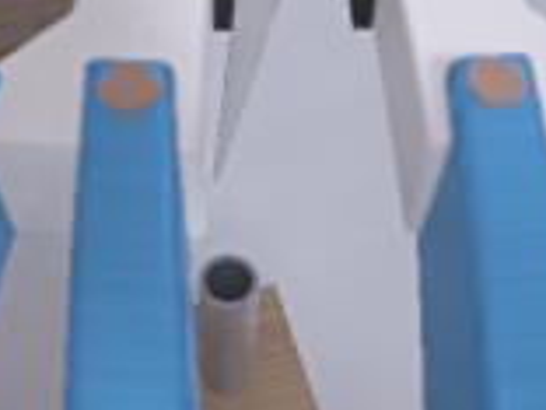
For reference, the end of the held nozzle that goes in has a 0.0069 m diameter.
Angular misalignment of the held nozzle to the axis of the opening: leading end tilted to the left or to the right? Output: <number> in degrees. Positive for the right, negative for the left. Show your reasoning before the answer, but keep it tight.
Leading end at [215, 178]
30 mm back along its center line: [239, 74]
If it were straight, that would be at [214, 73]
The difference has a component of 25.5 px to the right
At about 6.6 px/mm, that's 25.5 / 6.6 = 3.9 mm
Its back end leans asin(3.9 / 30) = 7° that way, so its leading end points to the left
Answer: -7
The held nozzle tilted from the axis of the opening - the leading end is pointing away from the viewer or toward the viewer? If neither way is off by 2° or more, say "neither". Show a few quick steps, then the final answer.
Leading end at [215, 178]
30 mm back along its center line: [239, 74]
If it were straight, that would be at [214, 73]
The difference has a component of 0.4 px away from the viewer
At about 5.03 px/mm, that's 0.4 / 5.03 = 0.1 mm
Its back end leans asin(0.1 / 30) = 0° that way
Answer: neither
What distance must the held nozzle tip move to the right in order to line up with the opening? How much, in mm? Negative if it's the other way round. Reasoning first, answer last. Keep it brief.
Leading end at [215, 178], opening at [228, 280]
Gap along the axis ≈ 30.3 mm
Pushed straight in, it lands at [216, 253]
Its miss has a component of 11.7 px to the left
Scale that way ≈ 4.86 px/mm
Offset = 11.7 / 4.86 = 2.4 mm
Answer: 2.4
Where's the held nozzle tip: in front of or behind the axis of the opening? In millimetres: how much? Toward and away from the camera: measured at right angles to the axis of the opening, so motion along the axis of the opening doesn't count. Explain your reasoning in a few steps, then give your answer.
Leading end at [215, 178], opening at [228, 280]
Gap along the axis ≈ 30.3 mm
Pushed straight in, it lands at [216, 253]
Its miss has a component of 27.6 px away from the viewer
Scale that way ≈ 4.2 px/mm
Offset = 27.6 / 4.2 = 6.6 mm
Answer: Behind, 6.6 mm
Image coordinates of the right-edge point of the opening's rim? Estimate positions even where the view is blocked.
[253, 280]
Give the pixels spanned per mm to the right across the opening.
4.9
